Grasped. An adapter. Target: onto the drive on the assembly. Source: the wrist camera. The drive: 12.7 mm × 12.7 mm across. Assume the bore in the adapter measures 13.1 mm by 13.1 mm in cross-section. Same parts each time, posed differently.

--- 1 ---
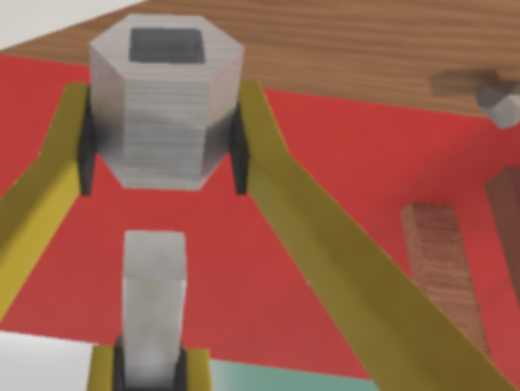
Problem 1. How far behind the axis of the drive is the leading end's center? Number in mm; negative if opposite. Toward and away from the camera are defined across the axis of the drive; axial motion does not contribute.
9.2
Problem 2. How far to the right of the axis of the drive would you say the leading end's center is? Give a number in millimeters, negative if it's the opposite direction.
0.1
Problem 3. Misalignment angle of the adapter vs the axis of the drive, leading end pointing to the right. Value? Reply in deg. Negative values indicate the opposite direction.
0
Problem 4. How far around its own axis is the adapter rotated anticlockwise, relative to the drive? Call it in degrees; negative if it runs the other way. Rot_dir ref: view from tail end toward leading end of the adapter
0
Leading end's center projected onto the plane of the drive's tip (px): [157, 221]

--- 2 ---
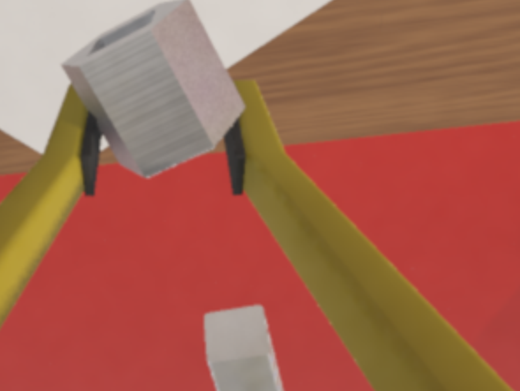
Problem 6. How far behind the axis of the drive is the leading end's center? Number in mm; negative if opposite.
11.8
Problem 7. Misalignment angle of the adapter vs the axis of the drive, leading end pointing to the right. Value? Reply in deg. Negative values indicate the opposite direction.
13
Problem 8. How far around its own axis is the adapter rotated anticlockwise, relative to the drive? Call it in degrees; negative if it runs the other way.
0
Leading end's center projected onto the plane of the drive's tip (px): [224, 291]

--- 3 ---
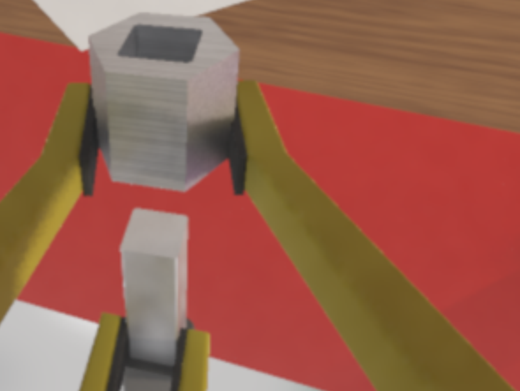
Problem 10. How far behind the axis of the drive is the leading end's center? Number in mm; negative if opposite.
0.3
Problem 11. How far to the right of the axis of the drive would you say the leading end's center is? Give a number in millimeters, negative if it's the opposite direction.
1.8
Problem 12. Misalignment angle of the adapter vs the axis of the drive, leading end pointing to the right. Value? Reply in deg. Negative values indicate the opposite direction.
-1
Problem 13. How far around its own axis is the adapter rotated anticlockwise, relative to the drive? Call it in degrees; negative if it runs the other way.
0
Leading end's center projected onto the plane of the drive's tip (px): [163, 231]

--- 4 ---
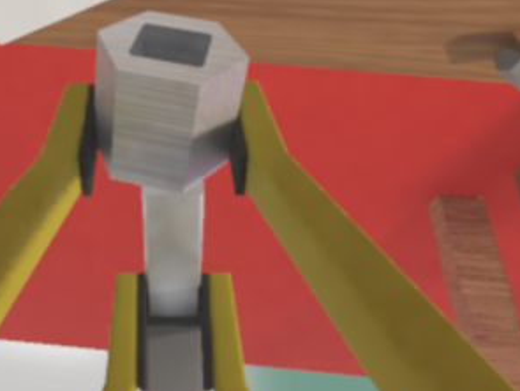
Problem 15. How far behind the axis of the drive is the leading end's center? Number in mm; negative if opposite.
-3.3
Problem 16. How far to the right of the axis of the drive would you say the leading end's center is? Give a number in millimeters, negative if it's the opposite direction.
-2.6
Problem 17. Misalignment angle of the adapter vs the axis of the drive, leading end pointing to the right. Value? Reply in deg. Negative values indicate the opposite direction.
-6
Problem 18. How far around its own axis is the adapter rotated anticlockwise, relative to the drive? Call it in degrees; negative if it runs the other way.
-12
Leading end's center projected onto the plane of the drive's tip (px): [159, 184]

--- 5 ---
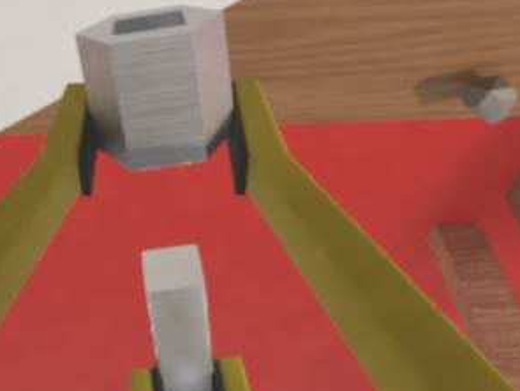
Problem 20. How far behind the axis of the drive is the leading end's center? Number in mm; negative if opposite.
0.6
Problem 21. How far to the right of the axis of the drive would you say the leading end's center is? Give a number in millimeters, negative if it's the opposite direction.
1.9
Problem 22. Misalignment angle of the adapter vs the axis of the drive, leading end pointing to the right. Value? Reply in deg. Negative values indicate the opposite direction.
1
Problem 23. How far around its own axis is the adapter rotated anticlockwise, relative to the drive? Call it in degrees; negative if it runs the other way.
-2
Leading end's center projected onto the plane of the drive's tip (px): [180, 264]
